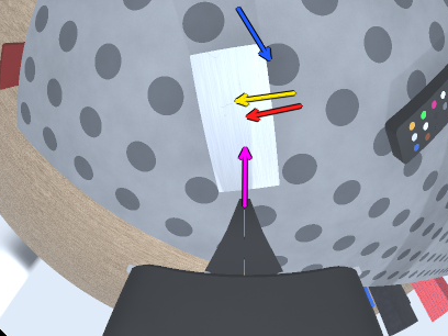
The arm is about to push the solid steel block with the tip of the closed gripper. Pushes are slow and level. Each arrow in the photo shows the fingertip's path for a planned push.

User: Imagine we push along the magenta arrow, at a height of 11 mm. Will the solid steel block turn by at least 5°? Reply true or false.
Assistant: false
